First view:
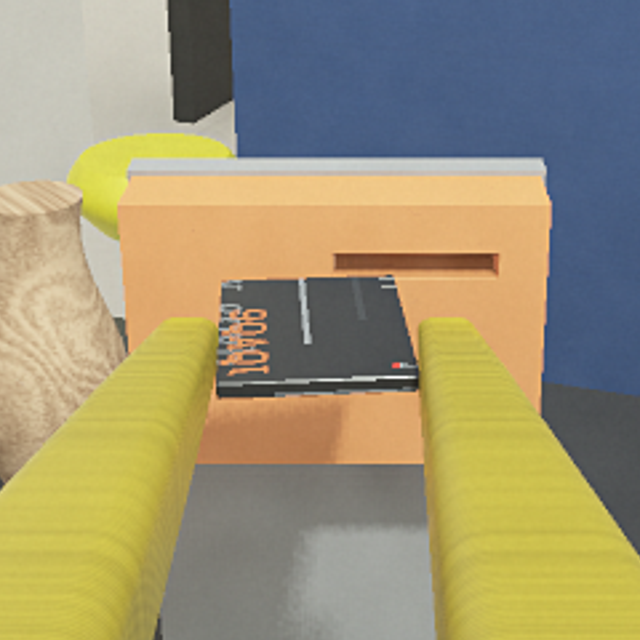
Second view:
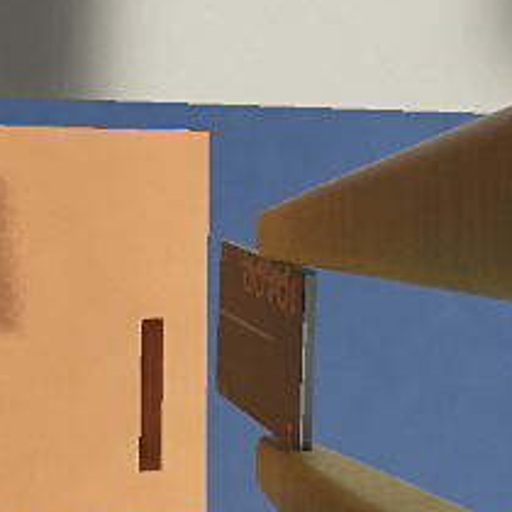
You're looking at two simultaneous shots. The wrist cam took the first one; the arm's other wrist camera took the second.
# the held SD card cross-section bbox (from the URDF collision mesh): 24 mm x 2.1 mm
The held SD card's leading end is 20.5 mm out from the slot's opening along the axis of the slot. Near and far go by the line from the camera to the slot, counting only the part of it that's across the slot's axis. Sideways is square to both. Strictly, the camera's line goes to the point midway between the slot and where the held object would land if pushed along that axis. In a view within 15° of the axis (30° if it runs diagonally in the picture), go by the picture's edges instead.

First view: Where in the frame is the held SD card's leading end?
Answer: [307, 284]
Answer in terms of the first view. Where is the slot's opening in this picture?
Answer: [415, 266]
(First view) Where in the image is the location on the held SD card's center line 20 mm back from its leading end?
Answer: [314, 344]
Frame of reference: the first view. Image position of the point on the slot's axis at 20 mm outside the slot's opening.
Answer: [419, 320]
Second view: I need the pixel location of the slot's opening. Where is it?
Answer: [151, 394]
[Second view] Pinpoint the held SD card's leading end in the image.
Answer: [223, 314]
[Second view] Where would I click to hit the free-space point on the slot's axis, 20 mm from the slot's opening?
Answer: [187, 416]
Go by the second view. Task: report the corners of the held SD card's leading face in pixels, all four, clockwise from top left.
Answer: [220, 239], [232, 239], [227, 389], [214, 390]
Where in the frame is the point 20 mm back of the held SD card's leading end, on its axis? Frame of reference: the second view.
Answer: [273, 342]
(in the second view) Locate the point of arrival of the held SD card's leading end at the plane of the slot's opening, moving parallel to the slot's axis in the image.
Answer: [183, 301]
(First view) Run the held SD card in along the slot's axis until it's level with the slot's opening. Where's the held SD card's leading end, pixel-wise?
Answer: [314, 231]
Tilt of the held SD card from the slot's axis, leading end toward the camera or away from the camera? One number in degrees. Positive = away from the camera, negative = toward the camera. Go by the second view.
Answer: -3
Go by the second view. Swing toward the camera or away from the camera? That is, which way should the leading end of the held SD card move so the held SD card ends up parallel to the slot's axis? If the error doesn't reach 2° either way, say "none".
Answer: away
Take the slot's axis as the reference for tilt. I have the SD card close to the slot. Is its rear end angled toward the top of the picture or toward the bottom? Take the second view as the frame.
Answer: Bottom
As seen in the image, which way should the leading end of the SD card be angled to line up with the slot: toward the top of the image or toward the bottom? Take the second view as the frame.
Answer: bottom
